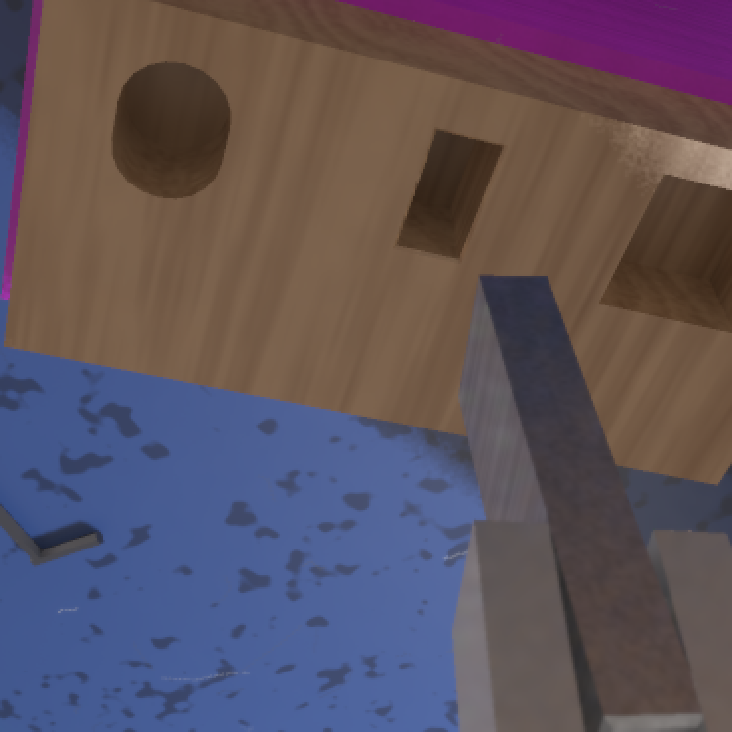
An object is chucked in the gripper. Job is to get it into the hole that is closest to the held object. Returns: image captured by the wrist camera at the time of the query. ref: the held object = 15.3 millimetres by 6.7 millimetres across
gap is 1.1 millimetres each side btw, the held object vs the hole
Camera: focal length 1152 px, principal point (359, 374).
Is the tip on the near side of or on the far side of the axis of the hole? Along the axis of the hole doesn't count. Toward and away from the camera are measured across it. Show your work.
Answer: Tip at (500, 335), hole at (448, 198)
Gap along the axis ≈ 37.1 mm
Pushed straight in, it lands at (463, 157)
Its miss has a component of 37.1 px to the near side
Scale that way ≈ 6.88 px/mm
Offset = 37.1 / 6.88 = 5.4 mm
=> Near side

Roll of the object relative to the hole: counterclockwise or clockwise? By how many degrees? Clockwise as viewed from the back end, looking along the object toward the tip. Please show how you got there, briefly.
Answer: Across its tip, its midline runs from (472, 334) to (527, 335)
Matched to the hole, that would run from (474, 330) to (525, 339)
So it's rolled about 11° counterclockwise
=> 11 deg counterclockwise

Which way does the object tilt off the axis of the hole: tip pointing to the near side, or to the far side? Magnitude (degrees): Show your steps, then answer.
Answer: If it were straight, the object would be seen about 38° from end-on
It's seen about 39° from end-on
Its back end leans 39 - 38 = 1° to the far side, so its tip points to the near side
=> 1 deg to the near side

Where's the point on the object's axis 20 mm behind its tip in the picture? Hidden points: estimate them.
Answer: (540, 474)

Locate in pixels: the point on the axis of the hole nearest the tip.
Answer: (480, 380)
